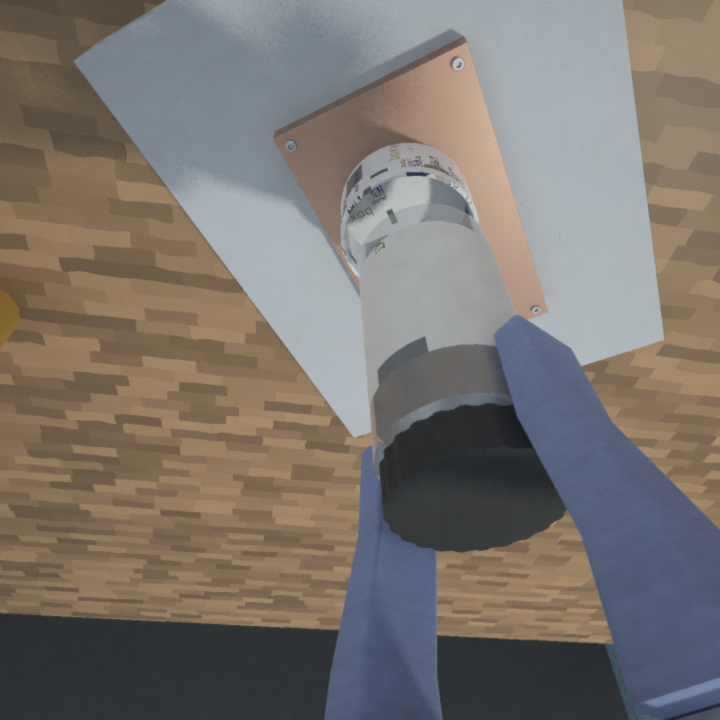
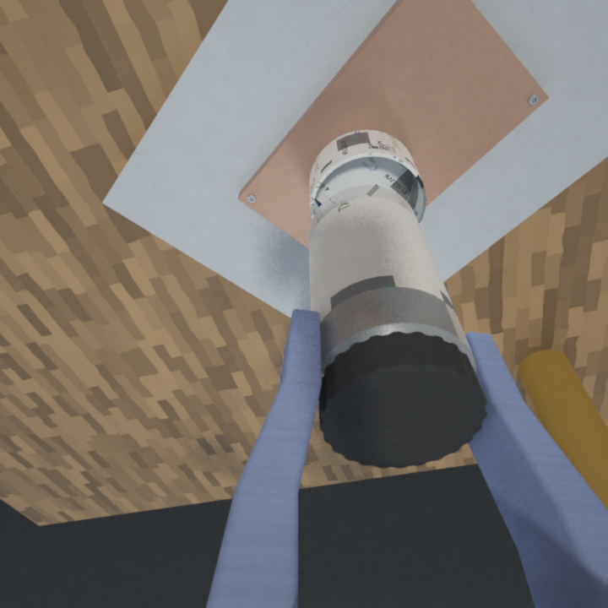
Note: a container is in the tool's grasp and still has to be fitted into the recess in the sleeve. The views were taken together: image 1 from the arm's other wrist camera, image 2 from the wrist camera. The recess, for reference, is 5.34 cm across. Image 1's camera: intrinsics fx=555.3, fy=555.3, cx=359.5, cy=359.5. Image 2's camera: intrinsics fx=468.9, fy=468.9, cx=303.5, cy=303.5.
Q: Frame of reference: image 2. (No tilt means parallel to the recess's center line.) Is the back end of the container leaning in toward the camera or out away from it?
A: toward
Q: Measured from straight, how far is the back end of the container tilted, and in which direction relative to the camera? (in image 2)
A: 2°, toward the camera
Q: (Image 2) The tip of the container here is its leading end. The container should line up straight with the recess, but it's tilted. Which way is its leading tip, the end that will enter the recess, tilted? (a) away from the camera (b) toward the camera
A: a
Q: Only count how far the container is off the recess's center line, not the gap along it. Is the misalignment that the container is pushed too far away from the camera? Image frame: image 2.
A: No
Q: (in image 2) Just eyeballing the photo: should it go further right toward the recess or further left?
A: It should go further right.
